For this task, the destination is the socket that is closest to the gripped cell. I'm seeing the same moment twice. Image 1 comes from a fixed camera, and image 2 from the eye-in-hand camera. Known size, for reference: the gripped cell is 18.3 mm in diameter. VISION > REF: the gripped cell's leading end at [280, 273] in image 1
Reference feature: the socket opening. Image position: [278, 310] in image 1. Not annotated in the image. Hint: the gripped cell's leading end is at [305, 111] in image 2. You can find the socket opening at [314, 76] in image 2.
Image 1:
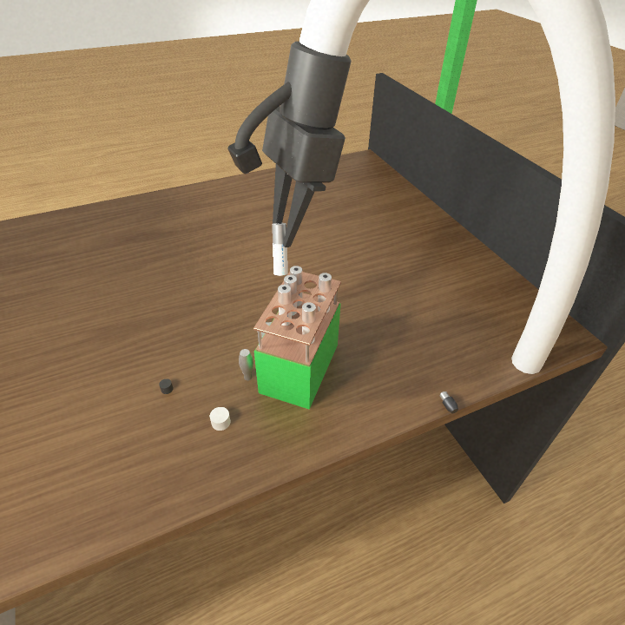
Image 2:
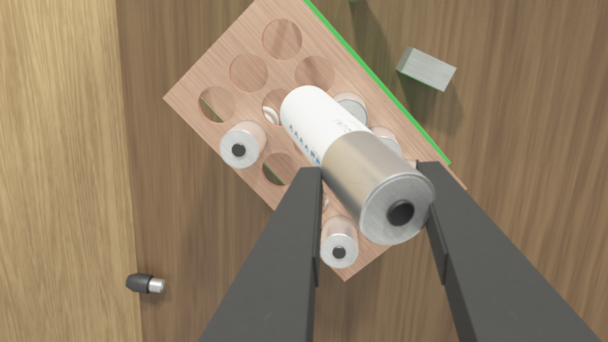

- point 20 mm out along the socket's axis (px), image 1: [278, 299]
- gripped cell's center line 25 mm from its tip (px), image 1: [280, 255]
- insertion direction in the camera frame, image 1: [-0.02, 0.72, 0.70]
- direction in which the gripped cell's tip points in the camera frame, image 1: [0.01, 0.94, 0.33]
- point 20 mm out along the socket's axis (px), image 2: [311, 80]
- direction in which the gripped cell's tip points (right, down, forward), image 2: [-0.30, -0.43, 0.85]
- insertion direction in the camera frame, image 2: [0.09, -0.29, 0.95]
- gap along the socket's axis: 62.7 mm
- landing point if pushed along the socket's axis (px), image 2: [316, 88]
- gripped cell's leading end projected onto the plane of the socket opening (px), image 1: [282, 308]
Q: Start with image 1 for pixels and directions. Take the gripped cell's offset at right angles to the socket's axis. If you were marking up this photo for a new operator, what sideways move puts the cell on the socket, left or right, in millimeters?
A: Left, 5.2 mm
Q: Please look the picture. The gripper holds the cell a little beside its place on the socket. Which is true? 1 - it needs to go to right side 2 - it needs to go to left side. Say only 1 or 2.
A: 2
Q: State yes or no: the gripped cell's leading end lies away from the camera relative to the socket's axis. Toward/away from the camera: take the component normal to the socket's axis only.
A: yes
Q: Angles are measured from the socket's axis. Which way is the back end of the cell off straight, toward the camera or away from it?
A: Away from the camera, by 25°.
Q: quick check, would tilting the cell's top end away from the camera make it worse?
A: yes
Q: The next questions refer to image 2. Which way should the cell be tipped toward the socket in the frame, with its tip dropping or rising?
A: dropping
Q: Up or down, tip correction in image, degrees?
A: Down 10°
